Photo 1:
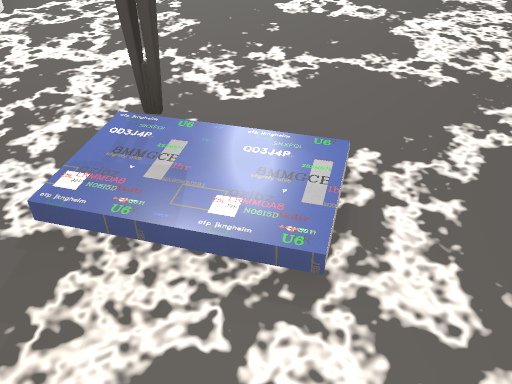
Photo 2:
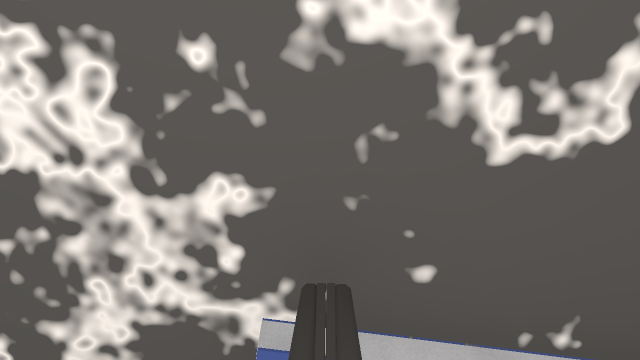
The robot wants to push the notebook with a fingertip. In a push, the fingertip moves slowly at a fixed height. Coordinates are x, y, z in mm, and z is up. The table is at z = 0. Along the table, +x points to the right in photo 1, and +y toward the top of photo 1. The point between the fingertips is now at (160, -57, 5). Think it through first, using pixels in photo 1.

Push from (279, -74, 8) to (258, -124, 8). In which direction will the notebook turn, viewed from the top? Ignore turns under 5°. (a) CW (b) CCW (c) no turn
Center of mass: (202, 177)
Path: (329, 120) to (303, 164)
Looking along the push, its line passes 48 mm left of the center of mass.
Pushing on the left turns it clockwise.
Answer: a
